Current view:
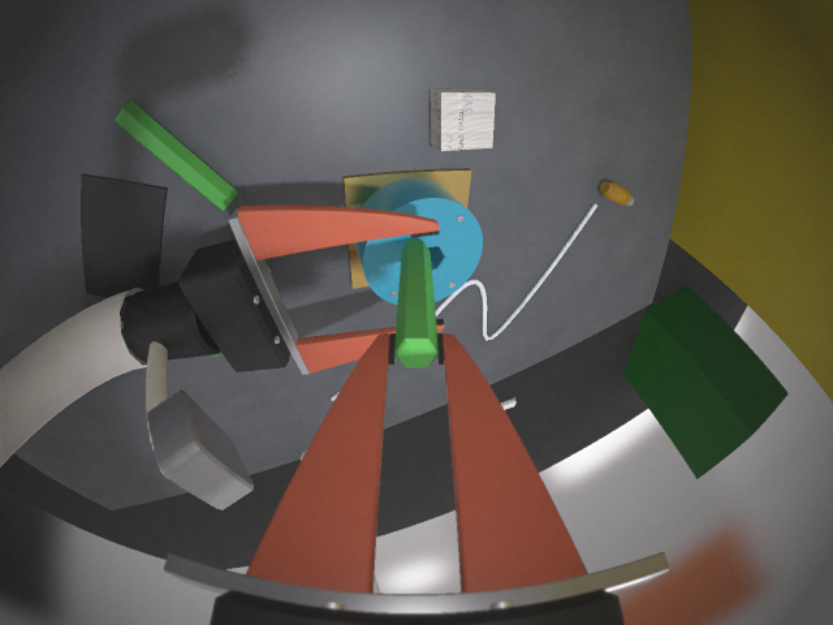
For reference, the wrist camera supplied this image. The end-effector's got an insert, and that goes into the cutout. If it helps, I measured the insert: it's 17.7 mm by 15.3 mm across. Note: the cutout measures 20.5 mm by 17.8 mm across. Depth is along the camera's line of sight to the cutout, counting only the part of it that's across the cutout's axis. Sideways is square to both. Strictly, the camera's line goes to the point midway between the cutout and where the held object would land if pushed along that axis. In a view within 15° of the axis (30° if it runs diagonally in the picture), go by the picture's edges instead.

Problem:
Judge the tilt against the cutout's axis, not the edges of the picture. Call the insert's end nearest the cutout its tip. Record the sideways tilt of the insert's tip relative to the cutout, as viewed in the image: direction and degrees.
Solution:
Right, 12°
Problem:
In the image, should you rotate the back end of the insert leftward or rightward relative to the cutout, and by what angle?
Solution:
Rightward, 12°
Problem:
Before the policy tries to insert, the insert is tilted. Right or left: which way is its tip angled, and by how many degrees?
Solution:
Right, 12 degrees
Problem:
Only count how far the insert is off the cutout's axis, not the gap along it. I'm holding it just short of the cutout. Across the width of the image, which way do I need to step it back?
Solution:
To the right.
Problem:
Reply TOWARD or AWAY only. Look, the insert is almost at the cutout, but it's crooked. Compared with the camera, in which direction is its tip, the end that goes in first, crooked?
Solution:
AWAY
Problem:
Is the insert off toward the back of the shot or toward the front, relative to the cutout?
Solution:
Toward the front
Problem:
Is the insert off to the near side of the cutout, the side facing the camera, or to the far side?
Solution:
near
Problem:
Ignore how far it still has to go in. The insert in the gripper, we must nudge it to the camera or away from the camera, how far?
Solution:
Away from the camera, 16.6 mm.
